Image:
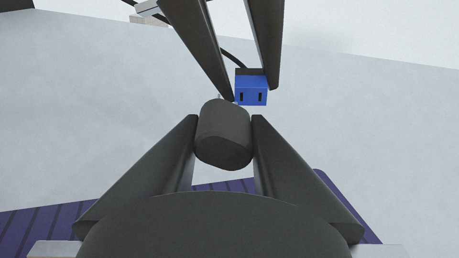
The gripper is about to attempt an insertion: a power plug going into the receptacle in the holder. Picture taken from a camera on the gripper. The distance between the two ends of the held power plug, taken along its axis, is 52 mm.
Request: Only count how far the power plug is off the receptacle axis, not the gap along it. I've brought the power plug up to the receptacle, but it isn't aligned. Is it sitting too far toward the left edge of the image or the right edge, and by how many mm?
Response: The left edge, 16.7 mm
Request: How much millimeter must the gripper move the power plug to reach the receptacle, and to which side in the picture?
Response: 16.7 mm to the right
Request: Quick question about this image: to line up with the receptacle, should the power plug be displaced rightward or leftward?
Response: It should be displaced rightward.
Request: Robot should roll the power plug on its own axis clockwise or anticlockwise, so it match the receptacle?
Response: anticlockwise
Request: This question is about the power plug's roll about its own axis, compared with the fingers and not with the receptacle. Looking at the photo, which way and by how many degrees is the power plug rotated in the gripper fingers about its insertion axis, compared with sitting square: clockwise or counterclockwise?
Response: clockwise, 27°
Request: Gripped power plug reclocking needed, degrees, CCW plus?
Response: +27°
